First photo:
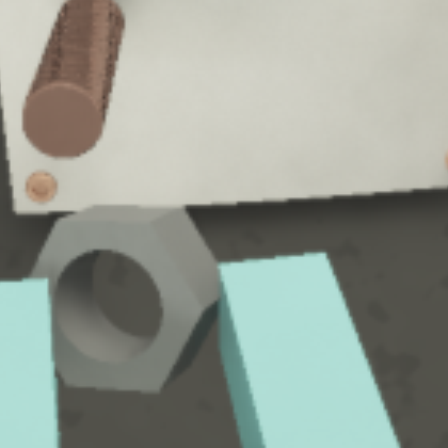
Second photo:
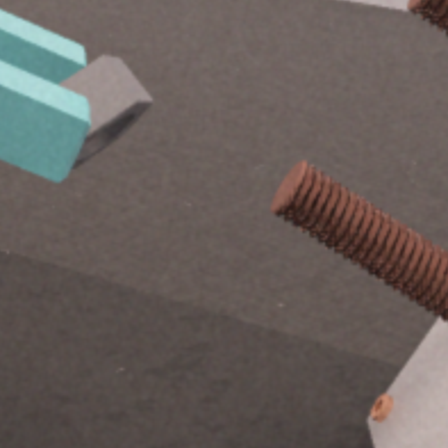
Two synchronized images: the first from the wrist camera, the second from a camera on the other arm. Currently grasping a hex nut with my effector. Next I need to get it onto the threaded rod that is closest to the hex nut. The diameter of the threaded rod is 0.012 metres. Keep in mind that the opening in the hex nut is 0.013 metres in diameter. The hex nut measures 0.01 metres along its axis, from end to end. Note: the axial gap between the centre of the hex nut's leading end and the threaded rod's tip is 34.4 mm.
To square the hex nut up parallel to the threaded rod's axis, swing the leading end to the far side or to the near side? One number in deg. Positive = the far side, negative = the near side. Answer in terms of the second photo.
14.9

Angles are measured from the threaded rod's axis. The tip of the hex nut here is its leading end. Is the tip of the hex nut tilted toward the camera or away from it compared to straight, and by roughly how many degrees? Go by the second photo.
Toward the camera, 14.9°
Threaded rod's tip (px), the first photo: [61, 122]
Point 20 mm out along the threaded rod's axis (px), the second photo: [197, 129]

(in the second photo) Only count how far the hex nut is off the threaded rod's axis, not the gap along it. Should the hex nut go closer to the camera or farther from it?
Farther

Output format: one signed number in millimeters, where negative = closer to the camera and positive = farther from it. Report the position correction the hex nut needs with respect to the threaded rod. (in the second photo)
10.7
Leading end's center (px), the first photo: [142, 285]

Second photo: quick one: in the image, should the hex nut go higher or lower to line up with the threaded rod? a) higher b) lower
a
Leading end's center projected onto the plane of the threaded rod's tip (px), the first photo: [155, 164]
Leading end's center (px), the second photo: [105, 136]
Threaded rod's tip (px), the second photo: [286, 186]
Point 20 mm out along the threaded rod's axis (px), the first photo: [44, 183]
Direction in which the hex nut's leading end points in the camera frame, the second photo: [0.62, 0.77, -0.14]
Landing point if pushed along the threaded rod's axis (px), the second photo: [268, 238]
